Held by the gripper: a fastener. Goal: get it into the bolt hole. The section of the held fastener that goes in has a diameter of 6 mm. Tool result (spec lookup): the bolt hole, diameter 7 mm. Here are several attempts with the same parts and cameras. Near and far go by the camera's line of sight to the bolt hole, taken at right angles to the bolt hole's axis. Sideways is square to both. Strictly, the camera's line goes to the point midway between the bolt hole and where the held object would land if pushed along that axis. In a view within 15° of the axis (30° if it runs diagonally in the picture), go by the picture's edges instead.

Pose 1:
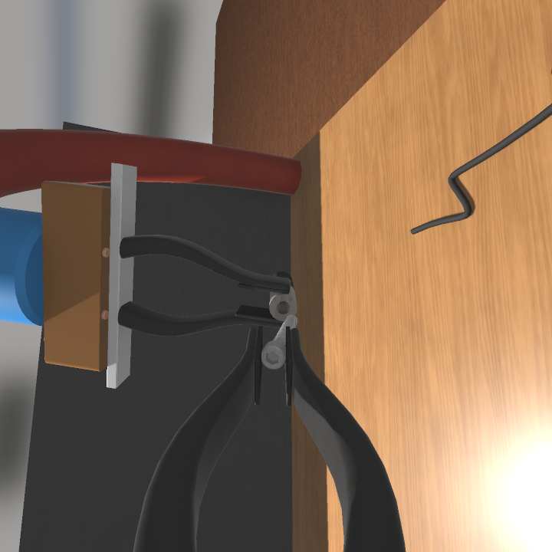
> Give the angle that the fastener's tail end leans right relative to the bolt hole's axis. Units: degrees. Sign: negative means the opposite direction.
-11.7

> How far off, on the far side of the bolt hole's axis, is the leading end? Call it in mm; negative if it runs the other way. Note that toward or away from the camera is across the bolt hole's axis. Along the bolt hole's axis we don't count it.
1.8

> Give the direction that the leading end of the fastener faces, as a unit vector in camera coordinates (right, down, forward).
[0.21, -0.21, 0.96]

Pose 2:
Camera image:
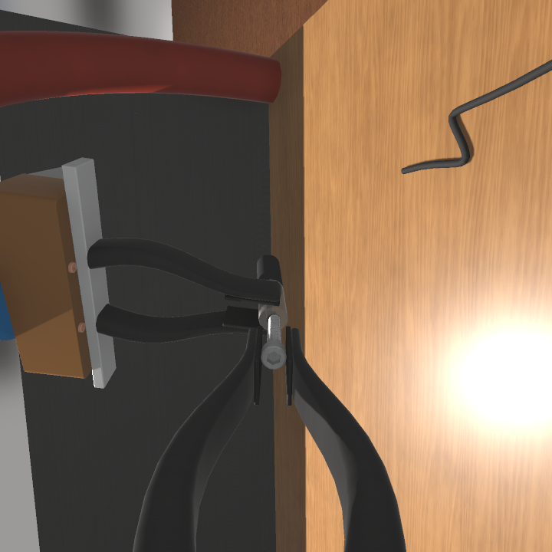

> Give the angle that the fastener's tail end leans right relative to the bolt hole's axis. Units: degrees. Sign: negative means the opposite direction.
-2.2

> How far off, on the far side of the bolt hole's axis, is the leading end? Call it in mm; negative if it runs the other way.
-2.7

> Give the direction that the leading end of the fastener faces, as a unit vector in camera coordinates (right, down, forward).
[0.00, -0.21, 0.98]

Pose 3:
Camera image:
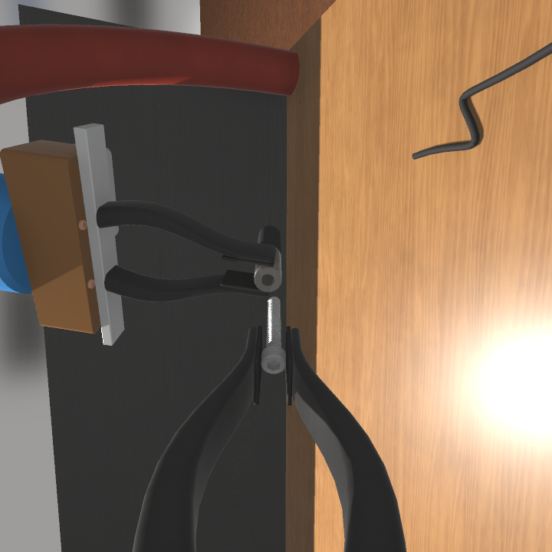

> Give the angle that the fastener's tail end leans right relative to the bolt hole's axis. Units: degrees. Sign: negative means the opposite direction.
0.0

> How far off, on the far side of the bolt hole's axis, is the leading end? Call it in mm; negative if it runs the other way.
0.2

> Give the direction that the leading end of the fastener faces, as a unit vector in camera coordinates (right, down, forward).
[0.00, -0.48, 0.87]

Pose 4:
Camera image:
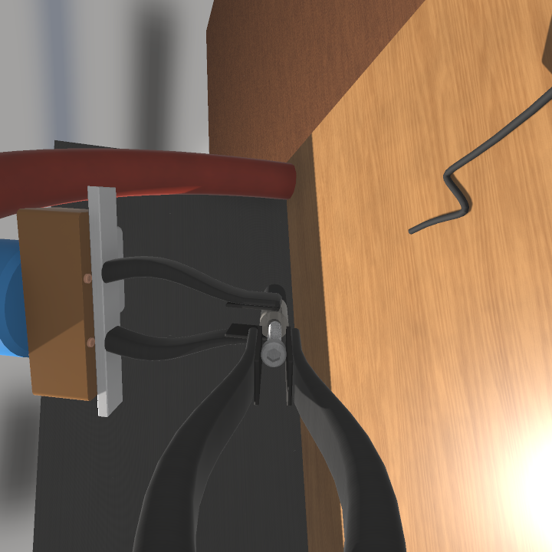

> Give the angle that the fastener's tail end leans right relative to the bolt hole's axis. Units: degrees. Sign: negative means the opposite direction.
-0.5

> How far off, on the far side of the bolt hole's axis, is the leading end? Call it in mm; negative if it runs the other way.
-1.2

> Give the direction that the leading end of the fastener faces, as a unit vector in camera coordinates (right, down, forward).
[0.01, -0.10, 0.99]

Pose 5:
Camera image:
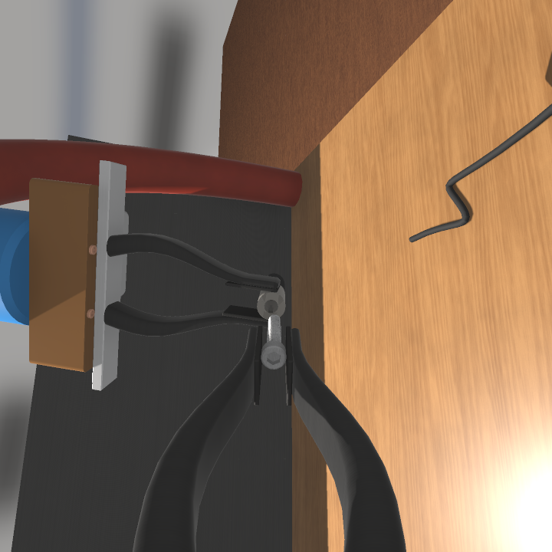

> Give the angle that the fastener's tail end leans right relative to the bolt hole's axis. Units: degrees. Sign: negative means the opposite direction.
1.0

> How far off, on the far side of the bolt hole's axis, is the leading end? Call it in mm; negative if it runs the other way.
3.8

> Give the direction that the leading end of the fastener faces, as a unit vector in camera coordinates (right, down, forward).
[0.00, -0.21, 0.98]

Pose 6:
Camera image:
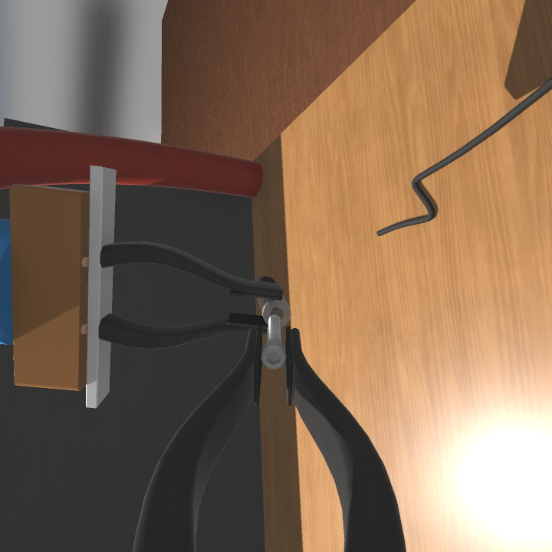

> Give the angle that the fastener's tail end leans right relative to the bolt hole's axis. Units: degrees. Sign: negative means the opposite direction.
-6.8

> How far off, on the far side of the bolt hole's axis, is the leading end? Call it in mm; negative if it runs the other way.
-1.5

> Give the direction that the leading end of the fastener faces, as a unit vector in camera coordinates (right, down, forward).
[0.00, -0.21, 0.98]

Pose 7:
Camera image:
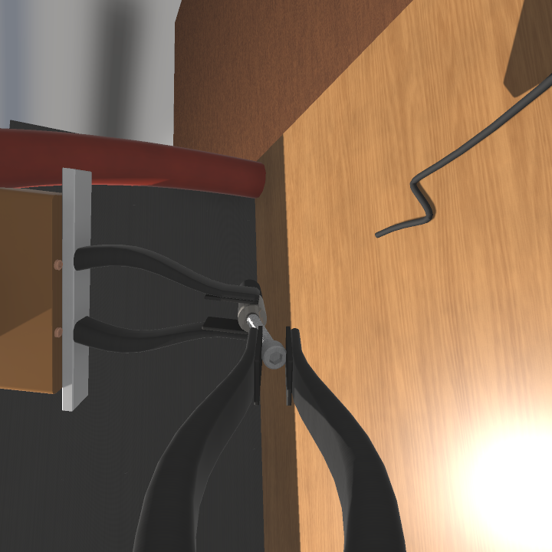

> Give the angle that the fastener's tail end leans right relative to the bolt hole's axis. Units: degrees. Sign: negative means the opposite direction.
9.3

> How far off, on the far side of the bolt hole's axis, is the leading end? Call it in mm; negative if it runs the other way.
-2.3

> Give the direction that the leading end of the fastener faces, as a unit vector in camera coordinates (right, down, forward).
[-0.25, -0.21, 0.94]

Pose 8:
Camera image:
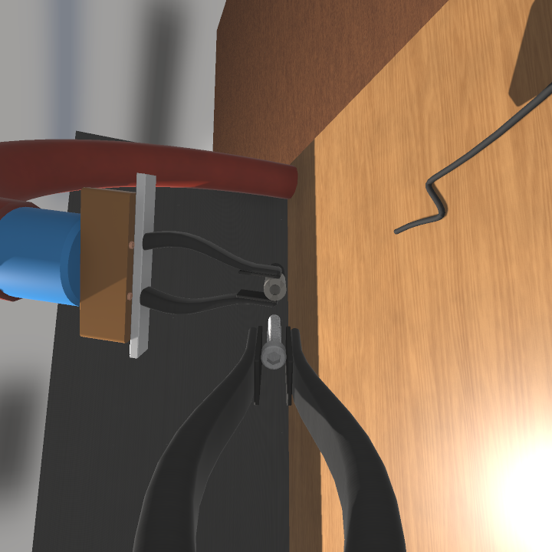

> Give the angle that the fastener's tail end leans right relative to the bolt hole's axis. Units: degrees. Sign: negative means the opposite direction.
0.0

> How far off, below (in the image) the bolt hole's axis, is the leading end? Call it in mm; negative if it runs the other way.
0.0

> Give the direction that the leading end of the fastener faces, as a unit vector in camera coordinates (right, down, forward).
[0.00, -0.21, 0.98]
